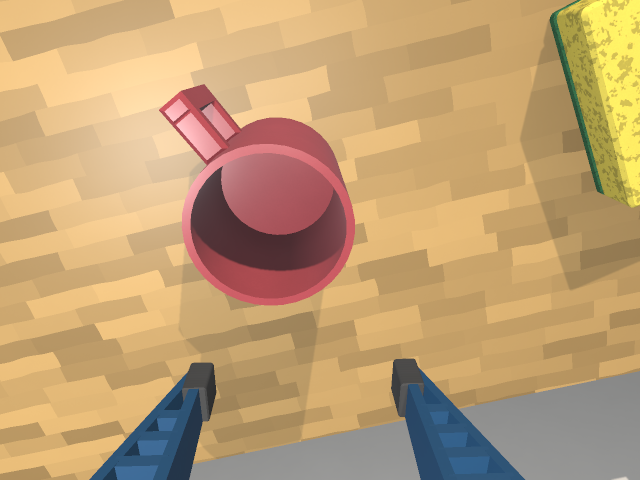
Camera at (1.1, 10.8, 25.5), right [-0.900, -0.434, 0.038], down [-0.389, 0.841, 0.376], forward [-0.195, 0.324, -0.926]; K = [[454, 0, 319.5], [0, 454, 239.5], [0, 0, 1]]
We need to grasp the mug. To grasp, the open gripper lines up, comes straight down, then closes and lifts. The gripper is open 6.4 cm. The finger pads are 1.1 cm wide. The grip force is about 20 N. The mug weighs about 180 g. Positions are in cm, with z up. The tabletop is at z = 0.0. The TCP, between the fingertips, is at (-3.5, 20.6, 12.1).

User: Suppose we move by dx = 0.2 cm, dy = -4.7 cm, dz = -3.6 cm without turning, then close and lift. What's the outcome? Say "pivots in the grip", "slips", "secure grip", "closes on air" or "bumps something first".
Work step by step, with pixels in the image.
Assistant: Open fingertips: (267, 229) and (426, 227)
Their height above the table: 8.5 cm
Way in: clear.
Between the pads: nothing. They close 0.4 cm short of it.
Answer: closes on air
